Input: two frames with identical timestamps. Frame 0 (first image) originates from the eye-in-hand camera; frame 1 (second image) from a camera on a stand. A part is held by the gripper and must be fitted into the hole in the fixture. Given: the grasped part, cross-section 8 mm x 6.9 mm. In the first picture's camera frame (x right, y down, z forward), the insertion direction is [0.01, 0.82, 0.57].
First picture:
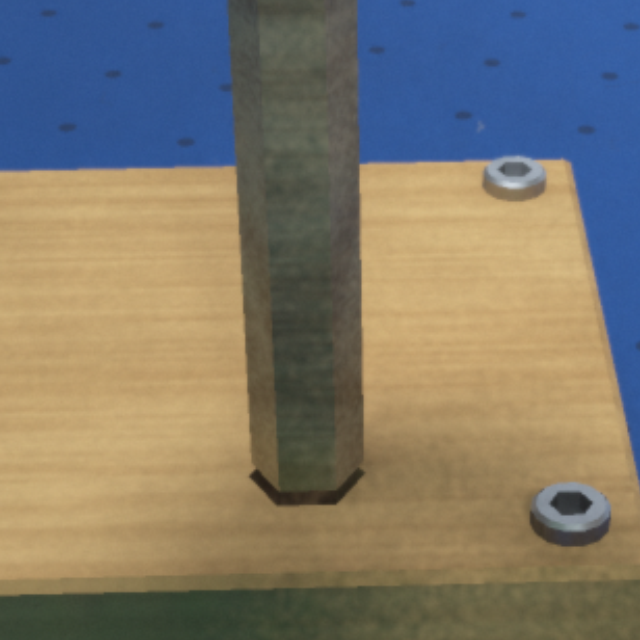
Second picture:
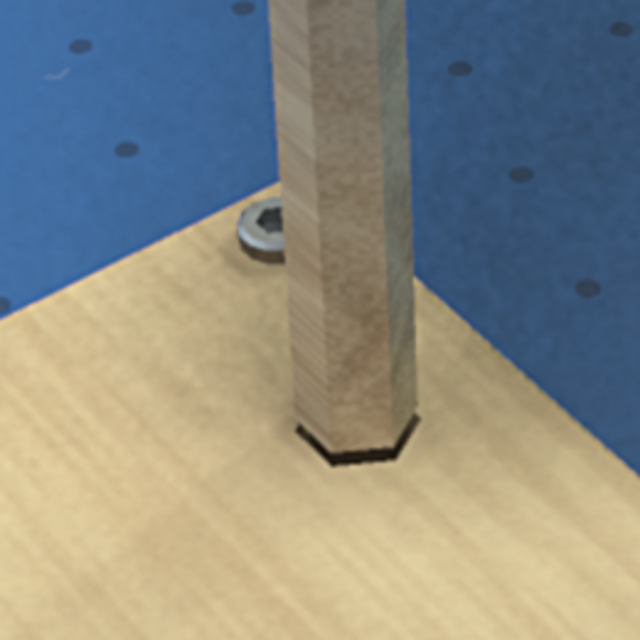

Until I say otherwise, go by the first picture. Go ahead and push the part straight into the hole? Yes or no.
Yes. It's lined up and straight, so push it straight in.
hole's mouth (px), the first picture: (306, 474)
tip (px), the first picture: (307, 461)
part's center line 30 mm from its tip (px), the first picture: (294, 76)
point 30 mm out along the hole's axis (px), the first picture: (293, 92)
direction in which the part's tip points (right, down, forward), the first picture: [0.01, 0.82, 0.57]
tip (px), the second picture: (356, 411)
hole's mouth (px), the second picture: (358, 424)
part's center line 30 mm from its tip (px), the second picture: (339, 49)
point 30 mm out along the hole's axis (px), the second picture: (340, 65)
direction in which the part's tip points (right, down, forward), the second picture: [0.04, 0.78, 0.63]
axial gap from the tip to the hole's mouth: 1.1 mm
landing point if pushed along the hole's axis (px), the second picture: (357, 423)
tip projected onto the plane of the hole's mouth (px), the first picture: (308, 474)
